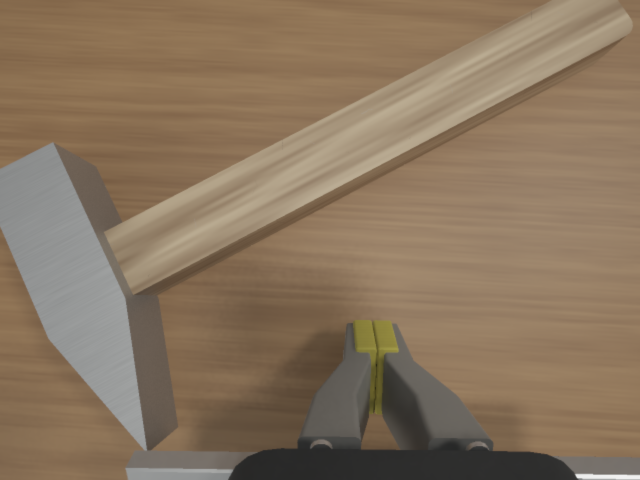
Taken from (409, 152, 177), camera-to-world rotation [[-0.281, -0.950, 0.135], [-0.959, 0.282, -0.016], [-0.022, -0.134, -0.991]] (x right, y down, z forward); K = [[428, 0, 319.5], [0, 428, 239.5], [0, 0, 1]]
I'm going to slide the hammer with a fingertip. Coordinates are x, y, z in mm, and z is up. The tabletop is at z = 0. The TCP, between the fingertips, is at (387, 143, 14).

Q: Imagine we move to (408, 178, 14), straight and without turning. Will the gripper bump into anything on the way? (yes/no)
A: no
